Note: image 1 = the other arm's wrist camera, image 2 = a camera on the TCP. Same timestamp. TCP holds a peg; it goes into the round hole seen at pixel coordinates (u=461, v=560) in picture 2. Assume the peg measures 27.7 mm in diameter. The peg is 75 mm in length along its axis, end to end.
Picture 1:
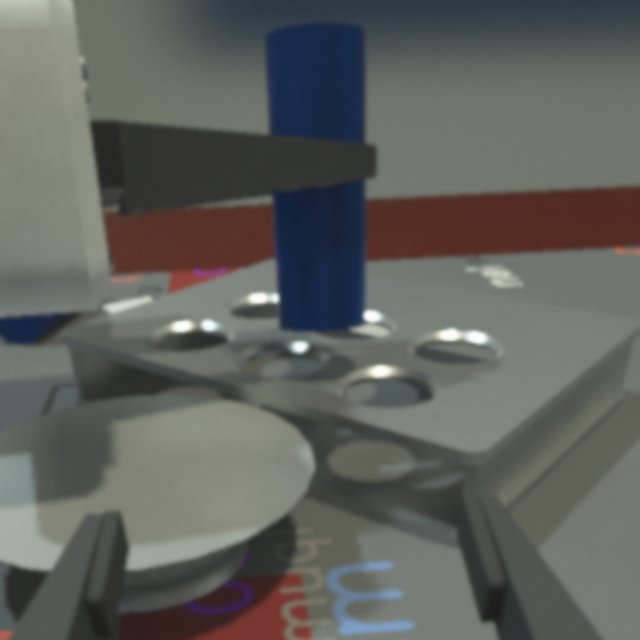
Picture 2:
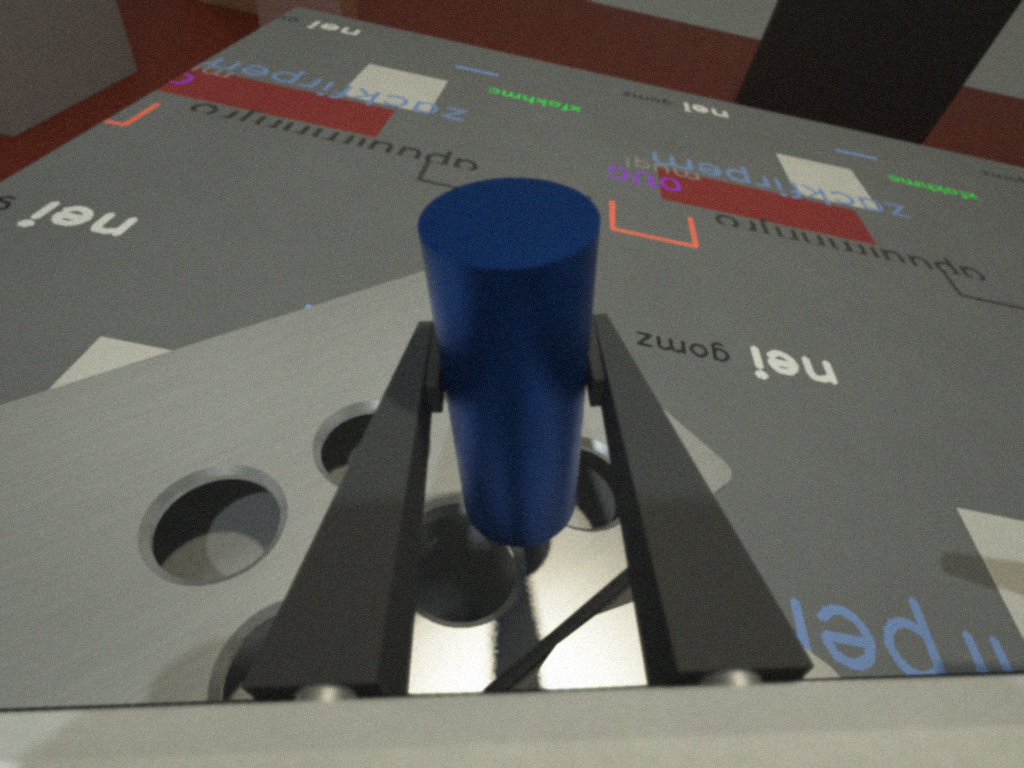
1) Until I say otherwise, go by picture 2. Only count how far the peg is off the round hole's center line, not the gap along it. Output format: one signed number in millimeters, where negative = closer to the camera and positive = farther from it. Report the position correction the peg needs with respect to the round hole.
-13.7

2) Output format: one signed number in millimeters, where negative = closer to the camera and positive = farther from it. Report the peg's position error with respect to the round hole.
13.7

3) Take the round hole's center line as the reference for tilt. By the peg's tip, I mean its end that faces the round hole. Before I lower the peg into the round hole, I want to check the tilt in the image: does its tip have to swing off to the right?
No

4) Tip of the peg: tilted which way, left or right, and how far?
11° to the right

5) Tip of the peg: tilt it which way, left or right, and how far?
11° to the left

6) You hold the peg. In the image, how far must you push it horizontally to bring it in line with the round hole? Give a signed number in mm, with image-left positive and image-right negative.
+9.7 mm
